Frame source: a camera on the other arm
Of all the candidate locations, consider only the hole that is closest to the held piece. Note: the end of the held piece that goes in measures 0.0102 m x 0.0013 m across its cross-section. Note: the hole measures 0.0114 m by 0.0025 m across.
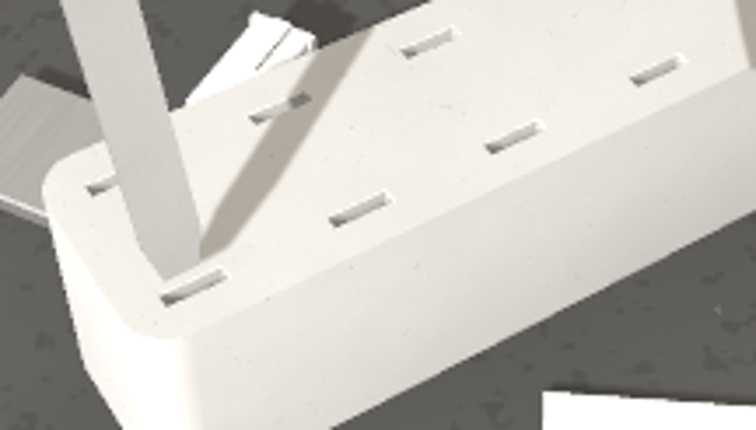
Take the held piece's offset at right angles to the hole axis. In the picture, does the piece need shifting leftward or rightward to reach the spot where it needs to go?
It needs shifting rightward.
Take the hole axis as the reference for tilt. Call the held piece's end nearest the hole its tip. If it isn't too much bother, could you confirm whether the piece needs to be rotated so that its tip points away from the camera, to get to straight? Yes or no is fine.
Yes
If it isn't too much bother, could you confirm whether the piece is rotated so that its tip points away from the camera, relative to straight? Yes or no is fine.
No
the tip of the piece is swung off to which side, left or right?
right
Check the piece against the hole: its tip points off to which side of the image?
Right
